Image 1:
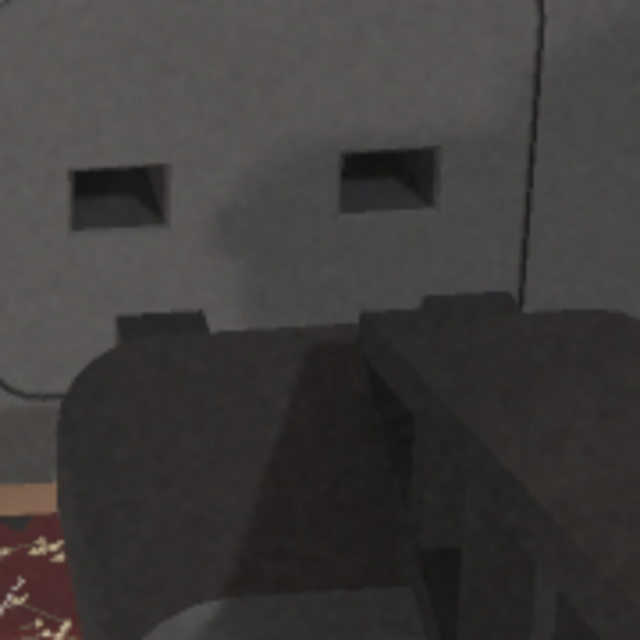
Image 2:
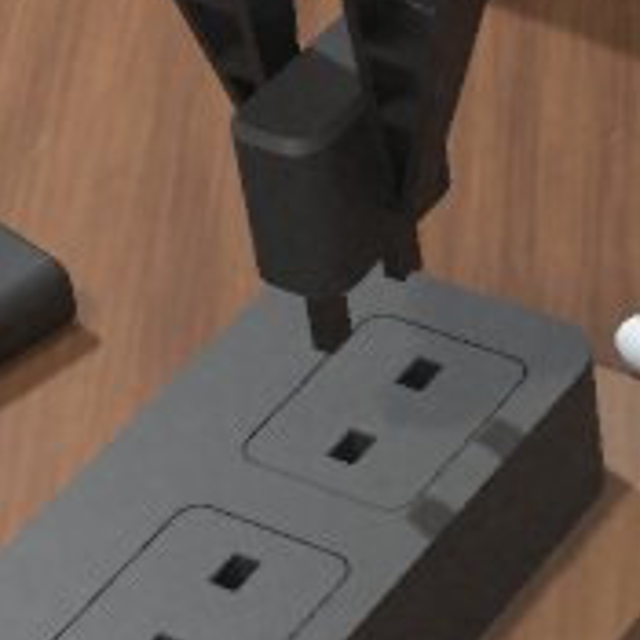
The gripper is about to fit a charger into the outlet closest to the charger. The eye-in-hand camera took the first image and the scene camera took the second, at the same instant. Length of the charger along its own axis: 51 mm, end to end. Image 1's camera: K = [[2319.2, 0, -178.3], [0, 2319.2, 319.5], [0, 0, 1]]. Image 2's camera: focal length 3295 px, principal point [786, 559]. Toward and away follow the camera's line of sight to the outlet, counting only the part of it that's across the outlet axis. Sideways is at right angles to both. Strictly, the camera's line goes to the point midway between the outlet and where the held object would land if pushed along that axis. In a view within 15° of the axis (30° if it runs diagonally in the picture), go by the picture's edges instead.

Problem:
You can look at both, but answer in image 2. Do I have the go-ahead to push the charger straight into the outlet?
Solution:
Yes. It's lined up and straight, so push it straight in.

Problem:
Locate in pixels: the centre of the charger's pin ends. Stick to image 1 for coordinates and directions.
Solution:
[310, 324]

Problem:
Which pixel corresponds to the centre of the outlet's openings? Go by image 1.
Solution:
[254, 191]

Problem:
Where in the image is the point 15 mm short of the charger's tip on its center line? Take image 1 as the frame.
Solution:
[354, 425]

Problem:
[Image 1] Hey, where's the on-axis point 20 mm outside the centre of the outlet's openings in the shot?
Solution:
[301, 298]

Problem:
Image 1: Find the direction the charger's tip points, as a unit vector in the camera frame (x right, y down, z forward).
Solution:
[-0.01, -0.44, 0.90]

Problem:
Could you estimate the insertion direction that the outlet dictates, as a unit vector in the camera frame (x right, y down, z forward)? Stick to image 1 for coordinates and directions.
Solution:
[-0.01, -0.44, 0.90]

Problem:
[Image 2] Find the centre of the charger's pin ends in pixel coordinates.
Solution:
[369, 307]

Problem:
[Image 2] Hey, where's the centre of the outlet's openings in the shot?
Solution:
[386, 409]

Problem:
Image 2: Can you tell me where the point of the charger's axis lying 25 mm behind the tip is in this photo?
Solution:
[350, 194]

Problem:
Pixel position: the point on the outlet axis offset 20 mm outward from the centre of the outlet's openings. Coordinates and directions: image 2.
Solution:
[372, 325]

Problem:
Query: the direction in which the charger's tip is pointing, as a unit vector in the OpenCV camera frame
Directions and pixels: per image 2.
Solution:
[0.04, 0.71, 0.70]

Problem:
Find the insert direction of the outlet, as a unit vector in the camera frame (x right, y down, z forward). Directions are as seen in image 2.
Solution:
[0.04, 0.71, 0.70]

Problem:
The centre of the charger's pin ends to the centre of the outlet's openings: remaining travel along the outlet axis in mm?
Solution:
24 mm

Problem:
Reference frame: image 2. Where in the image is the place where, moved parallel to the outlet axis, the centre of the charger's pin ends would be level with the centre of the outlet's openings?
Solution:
[385, 410]

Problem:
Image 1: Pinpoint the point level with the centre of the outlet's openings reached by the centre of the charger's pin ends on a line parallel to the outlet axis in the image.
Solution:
[251, 192]
